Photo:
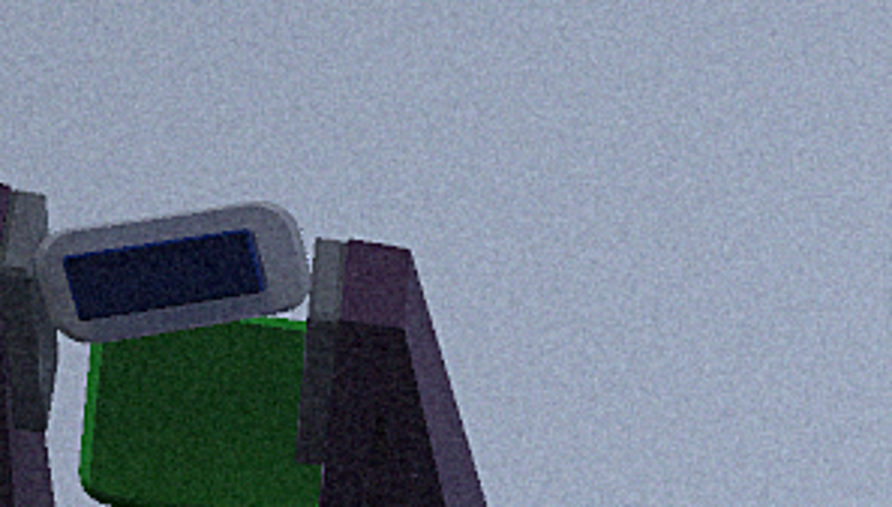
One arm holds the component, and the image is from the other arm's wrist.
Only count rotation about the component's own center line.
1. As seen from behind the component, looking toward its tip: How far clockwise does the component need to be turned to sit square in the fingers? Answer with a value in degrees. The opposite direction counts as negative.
-19
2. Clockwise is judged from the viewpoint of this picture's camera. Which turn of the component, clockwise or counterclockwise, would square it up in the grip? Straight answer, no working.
clockwise
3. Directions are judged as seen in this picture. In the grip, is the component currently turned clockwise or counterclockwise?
counterclockwise
